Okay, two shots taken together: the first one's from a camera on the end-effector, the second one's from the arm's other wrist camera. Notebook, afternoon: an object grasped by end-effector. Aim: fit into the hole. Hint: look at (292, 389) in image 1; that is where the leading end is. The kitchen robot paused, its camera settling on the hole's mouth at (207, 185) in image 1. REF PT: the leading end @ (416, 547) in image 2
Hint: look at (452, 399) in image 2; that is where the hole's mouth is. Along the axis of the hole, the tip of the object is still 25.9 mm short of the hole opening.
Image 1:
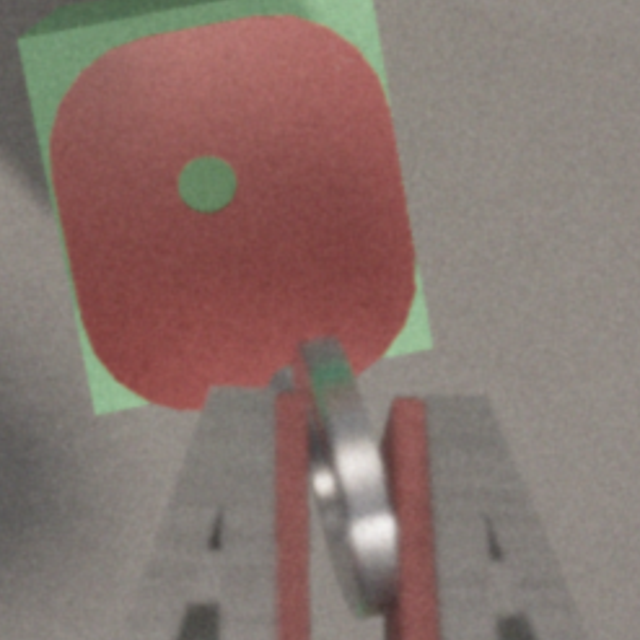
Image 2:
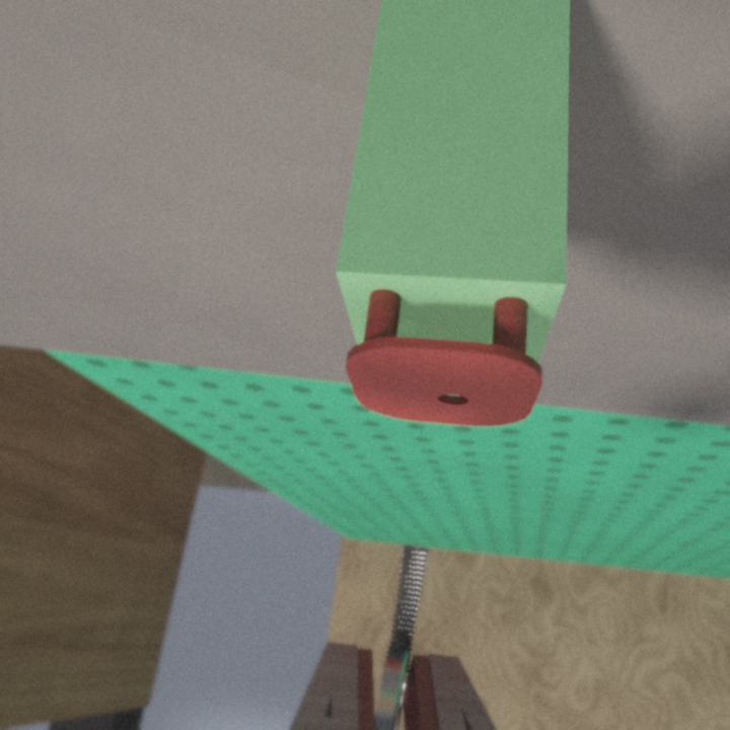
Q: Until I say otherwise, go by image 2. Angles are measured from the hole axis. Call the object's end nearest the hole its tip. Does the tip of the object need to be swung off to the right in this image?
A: No.
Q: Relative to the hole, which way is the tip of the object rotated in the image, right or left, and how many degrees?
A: Right, 4 degrees
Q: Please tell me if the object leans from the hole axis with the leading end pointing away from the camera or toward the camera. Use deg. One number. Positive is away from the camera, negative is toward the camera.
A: -1
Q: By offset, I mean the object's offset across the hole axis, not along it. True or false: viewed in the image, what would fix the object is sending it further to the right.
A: True
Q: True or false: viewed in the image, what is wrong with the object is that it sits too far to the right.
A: False
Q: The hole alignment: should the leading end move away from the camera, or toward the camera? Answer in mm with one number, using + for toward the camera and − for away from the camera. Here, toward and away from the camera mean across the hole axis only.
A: -11.8
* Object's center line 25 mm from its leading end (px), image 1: (354, 496)
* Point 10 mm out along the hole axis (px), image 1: (211, 204)
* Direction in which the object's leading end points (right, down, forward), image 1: [-0.12, -0.12, 0.99]
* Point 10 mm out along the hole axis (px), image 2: (448, 457)
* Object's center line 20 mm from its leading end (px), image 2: (390, 709)
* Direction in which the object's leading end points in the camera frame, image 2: [0.19, -0.92, 0.35]
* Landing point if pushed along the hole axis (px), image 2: (433, 371)
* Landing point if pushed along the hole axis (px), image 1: (267, 309)
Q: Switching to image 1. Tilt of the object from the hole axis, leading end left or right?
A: Left
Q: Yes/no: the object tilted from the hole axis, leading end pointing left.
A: Yes
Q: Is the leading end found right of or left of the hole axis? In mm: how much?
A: Right, 5.3 mm
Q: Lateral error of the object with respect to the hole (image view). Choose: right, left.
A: Right
